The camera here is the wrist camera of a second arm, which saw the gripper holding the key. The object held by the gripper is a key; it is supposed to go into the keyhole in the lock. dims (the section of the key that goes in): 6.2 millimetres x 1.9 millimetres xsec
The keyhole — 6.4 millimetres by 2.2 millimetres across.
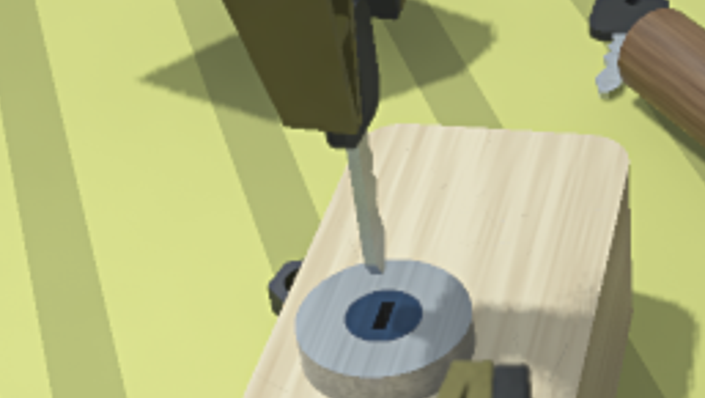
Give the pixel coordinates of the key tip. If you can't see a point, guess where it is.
(378, 270)

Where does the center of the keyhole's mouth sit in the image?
(383, 315)

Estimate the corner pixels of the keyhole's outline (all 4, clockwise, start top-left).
(382, 301), (395, 302), (385, 329), (371, 328)

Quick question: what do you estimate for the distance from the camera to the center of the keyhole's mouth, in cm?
25.9 cm

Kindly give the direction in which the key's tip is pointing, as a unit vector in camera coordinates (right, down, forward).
[0.06, 0.86, 0.51]

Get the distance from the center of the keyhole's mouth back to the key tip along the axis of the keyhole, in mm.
7.7

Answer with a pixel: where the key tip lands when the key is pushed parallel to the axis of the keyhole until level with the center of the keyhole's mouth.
(384, 309)

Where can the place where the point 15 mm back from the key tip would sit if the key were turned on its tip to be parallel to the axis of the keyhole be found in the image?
(366, 192)

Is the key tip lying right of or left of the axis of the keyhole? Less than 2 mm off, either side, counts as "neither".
neither

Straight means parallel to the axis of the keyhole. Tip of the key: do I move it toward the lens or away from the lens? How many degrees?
Away from the lens, 8°

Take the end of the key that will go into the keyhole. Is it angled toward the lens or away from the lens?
Toward the lens

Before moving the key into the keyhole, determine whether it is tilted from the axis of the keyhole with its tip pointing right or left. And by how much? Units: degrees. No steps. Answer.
0°
